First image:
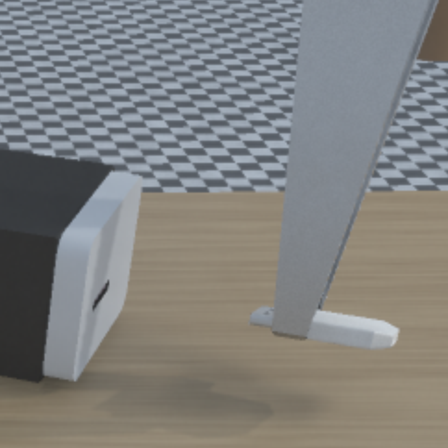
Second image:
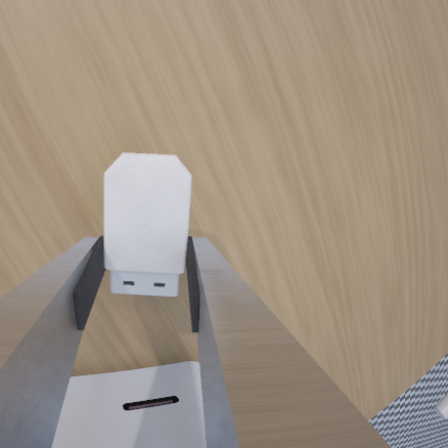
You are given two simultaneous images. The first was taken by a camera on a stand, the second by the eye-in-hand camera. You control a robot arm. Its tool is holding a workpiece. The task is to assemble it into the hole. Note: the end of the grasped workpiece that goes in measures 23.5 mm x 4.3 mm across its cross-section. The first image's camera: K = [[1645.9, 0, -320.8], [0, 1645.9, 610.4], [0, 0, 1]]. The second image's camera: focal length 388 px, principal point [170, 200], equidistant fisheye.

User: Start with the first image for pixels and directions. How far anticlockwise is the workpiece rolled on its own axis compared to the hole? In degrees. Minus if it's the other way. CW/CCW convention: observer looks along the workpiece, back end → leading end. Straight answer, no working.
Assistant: -15
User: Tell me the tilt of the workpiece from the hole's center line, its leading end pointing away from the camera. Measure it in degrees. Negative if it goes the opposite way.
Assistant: 3
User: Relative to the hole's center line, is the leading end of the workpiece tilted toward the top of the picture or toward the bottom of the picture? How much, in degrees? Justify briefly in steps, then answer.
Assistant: Leading end at [255, 315]
30 mm back along its center line: [342, 329]
If it were straight, that would be at [342, 329]
The difference has a component of 0.0 px toward the top of the picture
At about 2.91 px/mm, that's 0.0 / 2.91 = 0.0 mm
Its back end leans asin(0.0 / 30) = 0° that way
Final answer: 0 deg
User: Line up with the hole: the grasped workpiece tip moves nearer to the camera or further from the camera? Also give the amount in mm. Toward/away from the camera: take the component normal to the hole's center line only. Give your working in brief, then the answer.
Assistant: The first image: leading end at [255, 315], hole at [101, 295]
The second image: leading end at [144, 292], hole at [151, 403]
Let g be the gap along the axis, d the offset away from the first image's camera, and s the offset downward in the first image
s ≈ -2.1 mm
In the first image it looks 54.9 mm out along the axis: 0.98 g + 0.18 d = 54.9
In the second image it looks -1.2 mm across the axis (right is positive): -0.98 d + 0.22 s = -1.2
Solving: g = 55.9 mm, d = 0.8 mm
Final answer: nearer, 0.8 mm
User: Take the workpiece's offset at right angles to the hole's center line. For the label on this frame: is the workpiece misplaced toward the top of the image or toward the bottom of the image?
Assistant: Top
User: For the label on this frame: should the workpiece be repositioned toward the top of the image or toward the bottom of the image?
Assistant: Bottom
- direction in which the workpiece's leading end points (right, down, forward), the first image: [-0.87, -0.25, 0.42]
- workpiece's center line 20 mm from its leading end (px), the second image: [145, 239]
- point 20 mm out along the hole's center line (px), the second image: [149, 368]
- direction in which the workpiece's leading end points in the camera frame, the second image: [-0.05, 0.96, 0.26]
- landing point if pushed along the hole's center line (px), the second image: [148, 406]
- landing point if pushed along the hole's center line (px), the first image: [102, 289]
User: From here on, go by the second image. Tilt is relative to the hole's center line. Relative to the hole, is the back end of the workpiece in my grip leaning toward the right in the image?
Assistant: Yes
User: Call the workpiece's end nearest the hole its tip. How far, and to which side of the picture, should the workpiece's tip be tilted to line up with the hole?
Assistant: 3° to the right
